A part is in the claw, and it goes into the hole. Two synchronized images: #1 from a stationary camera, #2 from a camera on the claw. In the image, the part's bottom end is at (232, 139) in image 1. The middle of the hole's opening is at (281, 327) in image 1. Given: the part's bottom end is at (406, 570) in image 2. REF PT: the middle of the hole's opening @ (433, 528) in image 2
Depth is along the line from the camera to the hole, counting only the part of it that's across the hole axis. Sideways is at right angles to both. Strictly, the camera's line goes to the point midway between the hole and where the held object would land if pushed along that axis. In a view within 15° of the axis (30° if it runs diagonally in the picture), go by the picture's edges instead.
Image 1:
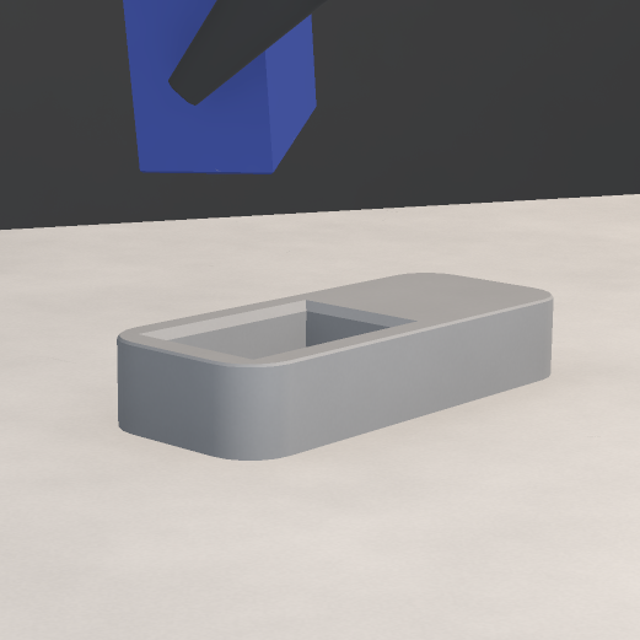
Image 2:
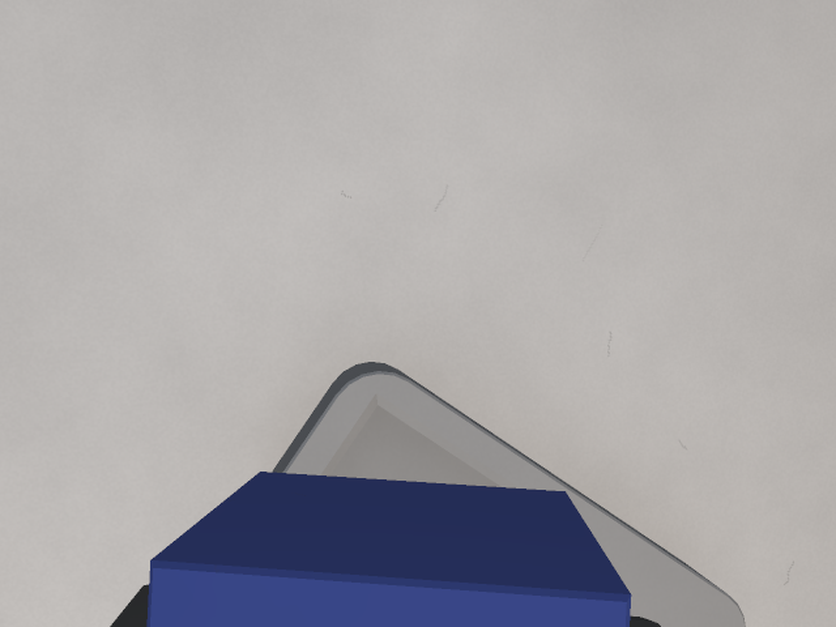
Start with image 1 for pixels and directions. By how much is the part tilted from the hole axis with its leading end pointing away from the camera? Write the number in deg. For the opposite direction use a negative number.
11.1
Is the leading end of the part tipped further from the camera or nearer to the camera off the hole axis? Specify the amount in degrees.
further, 11.1 degrees
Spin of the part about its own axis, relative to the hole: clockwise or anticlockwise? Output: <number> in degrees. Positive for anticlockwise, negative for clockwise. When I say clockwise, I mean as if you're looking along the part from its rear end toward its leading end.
31.4
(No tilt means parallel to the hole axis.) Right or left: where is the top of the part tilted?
left
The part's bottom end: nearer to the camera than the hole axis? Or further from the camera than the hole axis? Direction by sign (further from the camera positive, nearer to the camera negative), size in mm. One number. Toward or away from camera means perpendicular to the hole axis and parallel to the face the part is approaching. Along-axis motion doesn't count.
-9.5
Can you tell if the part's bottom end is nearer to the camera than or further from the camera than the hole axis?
nearer
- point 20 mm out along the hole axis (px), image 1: (282, 234)
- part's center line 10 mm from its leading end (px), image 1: (229, 91)
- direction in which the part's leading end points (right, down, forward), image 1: [0.03, 0.92, 0.40]
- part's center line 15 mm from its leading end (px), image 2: (398, 615)
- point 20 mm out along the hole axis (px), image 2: (452, 566)
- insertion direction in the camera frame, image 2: [-0.16, -0.04, 0.99]
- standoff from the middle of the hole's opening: 40.7 mm
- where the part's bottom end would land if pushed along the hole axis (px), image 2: (379, 490)
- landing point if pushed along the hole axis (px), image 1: (233, 337)
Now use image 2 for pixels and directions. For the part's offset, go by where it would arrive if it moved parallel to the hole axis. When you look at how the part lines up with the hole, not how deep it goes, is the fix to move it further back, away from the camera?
Yes
